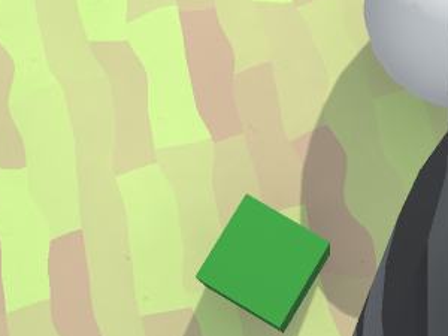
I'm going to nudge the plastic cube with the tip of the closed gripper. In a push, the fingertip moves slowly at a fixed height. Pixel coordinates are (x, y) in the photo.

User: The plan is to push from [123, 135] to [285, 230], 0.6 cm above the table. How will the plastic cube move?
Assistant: It slides, and turns clockwise by about 25° (seen from above).
